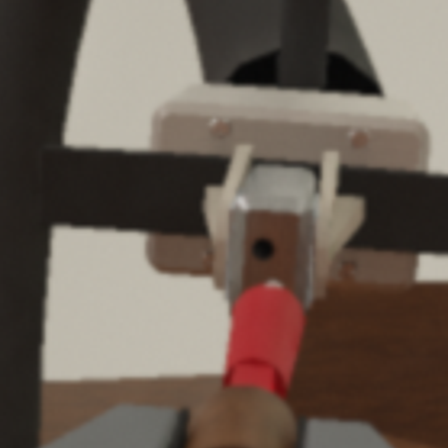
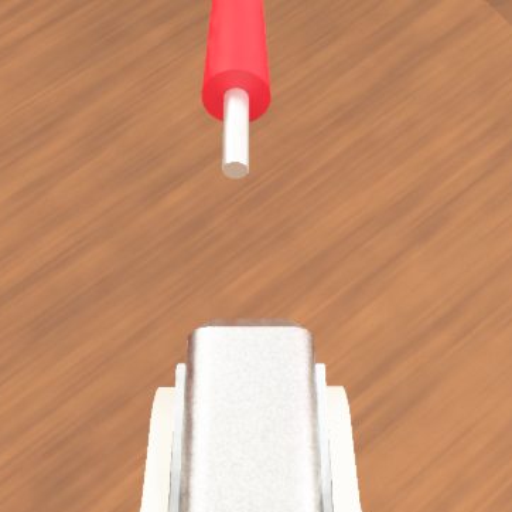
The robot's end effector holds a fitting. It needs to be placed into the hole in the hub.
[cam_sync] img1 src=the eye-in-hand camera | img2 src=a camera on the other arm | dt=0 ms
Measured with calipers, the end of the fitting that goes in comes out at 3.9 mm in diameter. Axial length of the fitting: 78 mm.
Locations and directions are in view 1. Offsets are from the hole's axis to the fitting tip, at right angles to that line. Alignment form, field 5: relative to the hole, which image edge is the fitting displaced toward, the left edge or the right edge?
Right edge
